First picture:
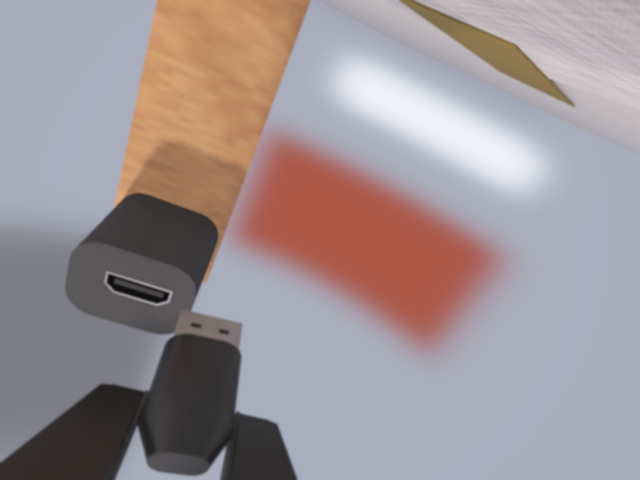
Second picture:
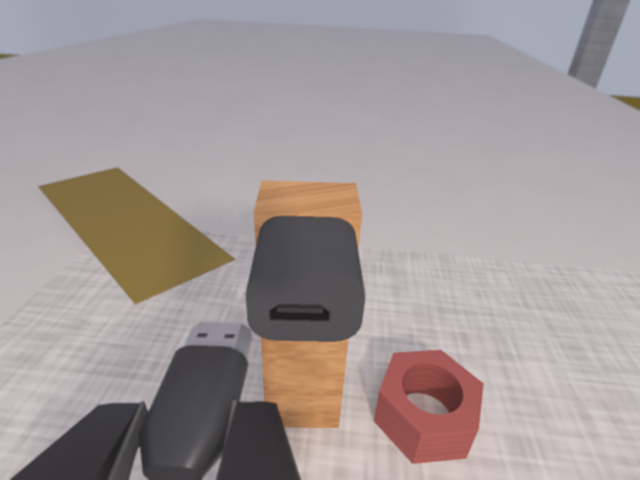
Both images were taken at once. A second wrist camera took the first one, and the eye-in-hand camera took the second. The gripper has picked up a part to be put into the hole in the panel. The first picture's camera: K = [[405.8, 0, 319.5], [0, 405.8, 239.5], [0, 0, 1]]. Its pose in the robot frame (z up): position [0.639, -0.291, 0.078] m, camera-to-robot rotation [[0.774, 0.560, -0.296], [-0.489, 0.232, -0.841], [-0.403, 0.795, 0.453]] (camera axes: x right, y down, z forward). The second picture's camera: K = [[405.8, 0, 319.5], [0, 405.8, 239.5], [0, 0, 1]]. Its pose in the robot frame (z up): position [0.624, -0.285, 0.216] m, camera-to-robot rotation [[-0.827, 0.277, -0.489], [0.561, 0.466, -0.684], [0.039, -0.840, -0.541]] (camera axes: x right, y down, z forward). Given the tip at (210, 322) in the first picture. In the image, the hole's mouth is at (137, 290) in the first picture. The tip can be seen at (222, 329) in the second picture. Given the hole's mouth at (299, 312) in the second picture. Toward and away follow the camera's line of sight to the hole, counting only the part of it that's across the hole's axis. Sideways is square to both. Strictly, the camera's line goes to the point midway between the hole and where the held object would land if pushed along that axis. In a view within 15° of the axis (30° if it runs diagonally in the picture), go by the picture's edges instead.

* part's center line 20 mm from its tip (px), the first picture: (194, 395)
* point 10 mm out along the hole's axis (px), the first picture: (120, 319)
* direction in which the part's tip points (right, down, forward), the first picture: [-0.07, -0.52, 0.85]
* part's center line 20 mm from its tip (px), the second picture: (196, 404)
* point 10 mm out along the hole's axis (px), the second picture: (298, 343)
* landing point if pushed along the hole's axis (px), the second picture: (225, 315)
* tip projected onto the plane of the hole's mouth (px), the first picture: (214, 309)

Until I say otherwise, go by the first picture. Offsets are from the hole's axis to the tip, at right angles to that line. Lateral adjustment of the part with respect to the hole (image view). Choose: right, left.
Left

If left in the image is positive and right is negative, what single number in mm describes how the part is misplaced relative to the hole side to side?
-18 mm

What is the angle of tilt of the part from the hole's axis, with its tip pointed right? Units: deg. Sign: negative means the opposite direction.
-3

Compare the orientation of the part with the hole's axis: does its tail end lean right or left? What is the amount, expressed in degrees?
3 deg right

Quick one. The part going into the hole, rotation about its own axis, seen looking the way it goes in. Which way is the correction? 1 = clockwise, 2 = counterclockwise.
1

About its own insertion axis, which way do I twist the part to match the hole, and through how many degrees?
Clockwise, through 2 degrees.
